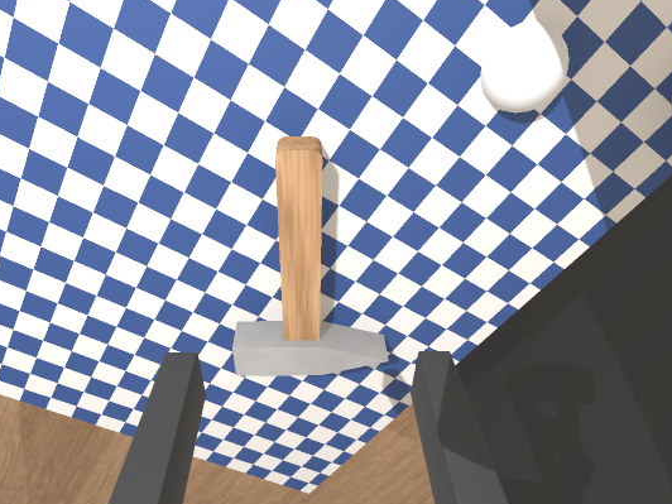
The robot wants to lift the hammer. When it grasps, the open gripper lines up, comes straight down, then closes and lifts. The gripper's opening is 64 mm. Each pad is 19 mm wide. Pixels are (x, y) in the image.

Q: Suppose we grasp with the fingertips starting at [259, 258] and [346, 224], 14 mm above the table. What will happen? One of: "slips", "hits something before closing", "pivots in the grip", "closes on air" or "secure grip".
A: pivots in the grip
